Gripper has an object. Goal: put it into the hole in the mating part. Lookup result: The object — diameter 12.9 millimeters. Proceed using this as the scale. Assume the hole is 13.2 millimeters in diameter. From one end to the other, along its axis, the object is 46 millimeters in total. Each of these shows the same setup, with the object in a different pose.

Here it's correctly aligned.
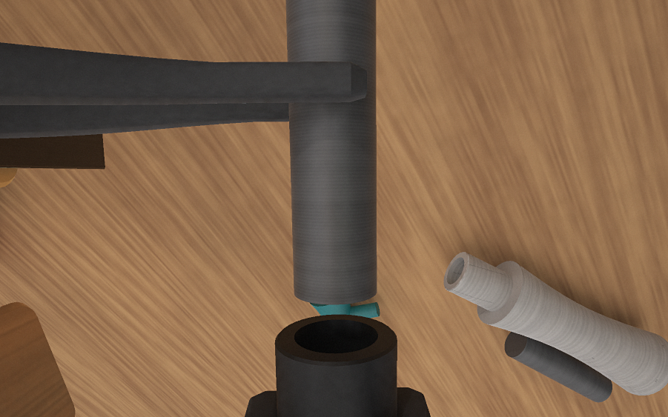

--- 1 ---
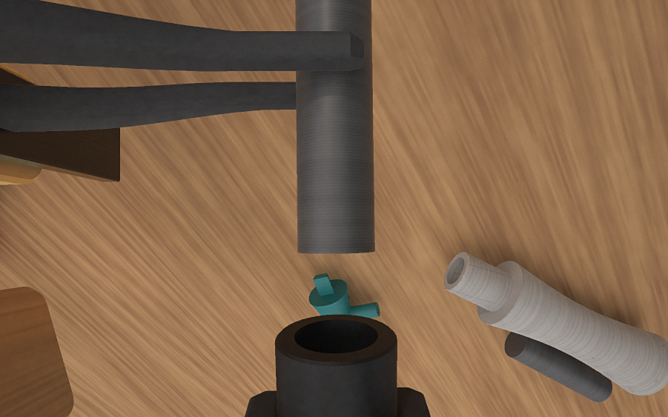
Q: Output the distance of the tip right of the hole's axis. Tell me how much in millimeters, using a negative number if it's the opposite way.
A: +0.2

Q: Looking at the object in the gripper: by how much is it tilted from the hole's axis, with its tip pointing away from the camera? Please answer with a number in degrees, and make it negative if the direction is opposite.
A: -8

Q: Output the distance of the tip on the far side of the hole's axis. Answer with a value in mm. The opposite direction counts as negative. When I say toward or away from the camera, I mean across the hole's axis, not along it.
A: +4.9
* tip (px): (336, 251)
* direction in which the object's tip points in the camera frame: [0.01, 1.00, -0.03]

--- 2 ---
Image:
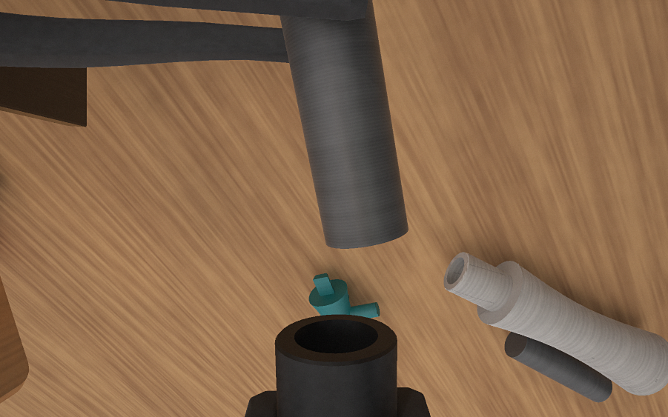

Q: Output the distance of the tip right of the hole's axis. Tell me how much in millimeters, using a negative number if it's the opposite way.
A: +4.9

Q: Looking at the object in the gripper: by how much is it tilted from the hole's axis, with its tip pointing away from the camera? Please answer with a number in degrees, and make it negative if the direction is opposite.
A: +5

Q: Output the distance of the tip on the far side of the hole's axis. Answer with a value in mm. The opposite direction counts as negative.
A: +0.4
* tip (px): (366, 235)
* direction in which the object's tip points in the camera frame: [0.18, 0.96, 0.20]

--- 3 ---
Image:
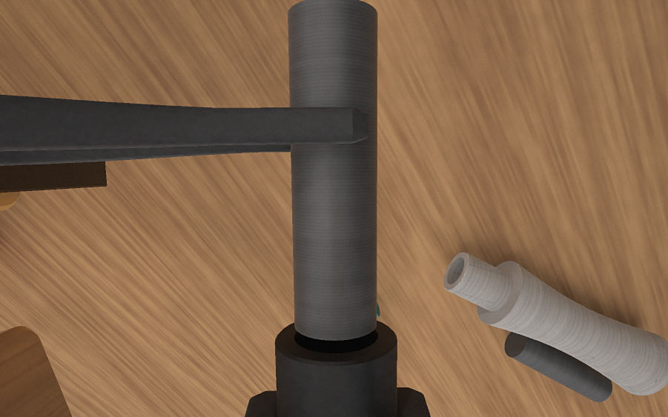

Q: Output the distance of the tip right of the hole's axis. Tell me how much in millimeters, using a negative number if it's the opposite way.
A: 0.0

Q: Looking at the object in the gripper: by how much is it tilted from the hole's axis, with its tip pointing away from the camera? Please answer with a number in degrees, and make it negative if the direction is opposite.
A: 0

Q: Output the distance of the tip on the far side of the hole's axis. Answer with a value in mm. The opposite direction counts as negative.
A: 0.0
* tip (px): (335, 323)
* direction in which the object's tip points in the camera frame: [0.01, 0.99, 0.12]

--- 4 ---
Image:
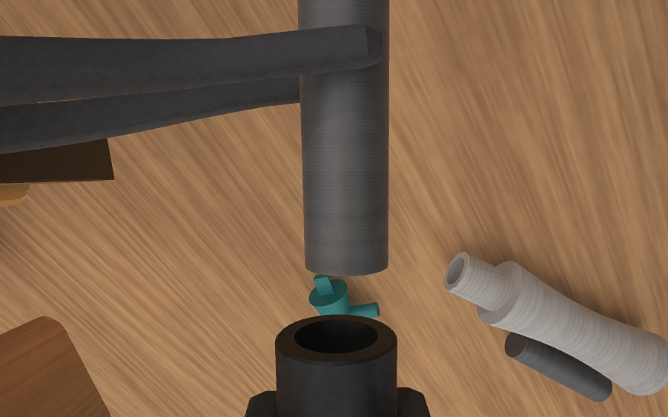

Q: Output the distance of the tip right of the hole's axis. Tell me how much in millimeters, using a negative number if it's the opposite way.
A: +1.8

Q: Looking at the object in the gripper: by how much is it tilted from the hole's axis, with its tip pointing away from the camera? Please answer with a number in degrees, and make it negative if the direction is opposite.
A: +2

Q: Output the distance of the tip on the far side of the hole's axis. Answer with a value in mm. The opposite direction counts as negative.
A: +0.1
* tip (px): (346, 264)
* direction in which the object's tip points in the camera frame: [0.01, 0.99, 0.15]

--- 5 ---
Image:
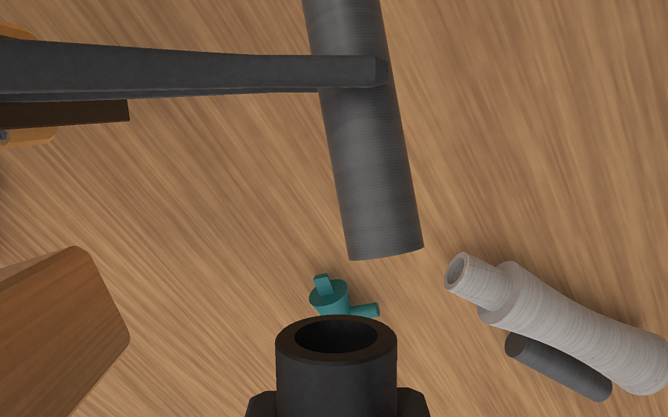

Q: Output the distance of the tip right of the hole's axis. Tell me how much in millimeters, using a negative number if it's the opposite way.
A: +8.3

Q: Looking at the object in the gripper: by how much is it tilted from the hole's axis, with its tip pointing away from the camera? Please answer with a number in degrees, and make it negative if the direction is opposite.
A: -6

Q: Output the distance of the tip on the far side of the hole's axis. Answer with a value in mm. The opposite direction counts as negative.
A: +6.2
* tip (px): (386, 252)
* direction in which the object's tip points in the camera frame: [0.18, 0.98, 0.01]

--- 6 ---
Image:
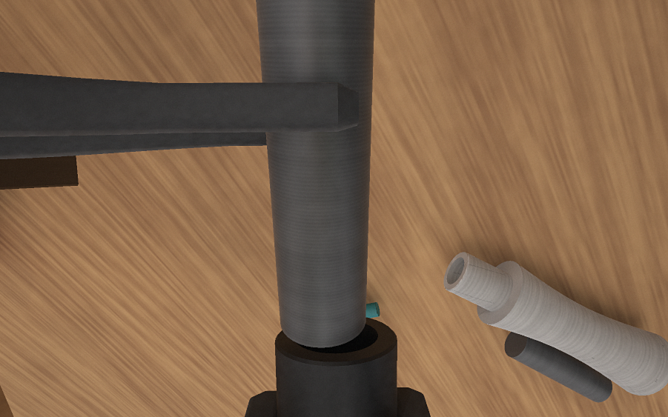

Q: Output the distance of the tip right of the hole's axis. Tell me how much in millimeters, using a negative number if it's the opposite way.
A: -2.0

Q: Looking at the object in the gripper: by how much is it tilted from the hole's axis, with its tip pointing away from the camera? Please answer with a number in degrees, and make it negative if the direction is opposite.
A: +17

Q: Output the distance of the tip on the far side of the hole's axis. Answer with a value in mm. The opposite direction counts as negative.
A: -2.1
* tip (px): (323, 318)
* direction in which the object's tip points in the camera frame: [0.00, 0.92, 0.40]

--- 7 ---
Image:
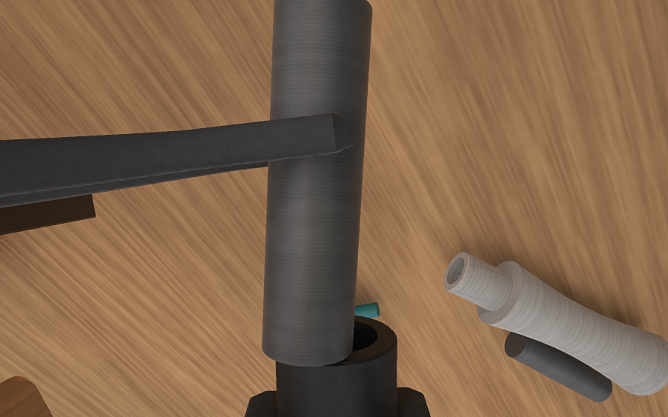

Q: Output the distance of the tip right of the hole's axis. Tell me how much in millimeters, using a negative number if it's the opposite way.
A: -4.3

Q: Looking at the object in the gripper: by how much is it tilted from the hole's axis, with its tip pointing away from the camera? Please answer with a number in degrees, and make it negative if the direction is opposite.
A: -1

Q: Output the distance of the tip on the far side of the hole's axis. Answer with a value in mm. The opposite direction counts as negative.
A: -5.7
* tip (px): (307, 345)
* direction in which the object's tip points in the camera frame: [-0.05, 0.99, 0.10]
